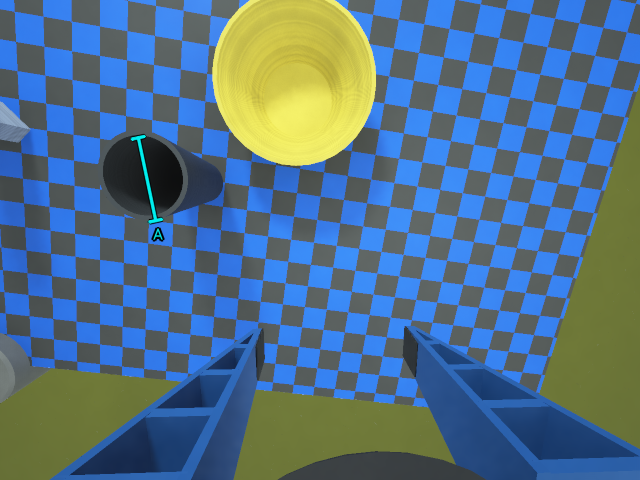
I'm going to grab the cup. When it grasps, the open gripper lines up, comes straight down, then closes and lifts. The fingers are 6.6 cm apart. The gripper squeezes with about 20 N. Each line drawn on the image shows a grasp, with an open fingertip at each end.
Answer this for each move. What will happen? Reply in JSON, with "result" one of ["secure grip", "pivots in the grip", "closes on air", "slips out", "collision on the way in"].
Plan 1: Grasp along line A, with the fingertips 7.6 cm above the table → {"result": "secure grip"}
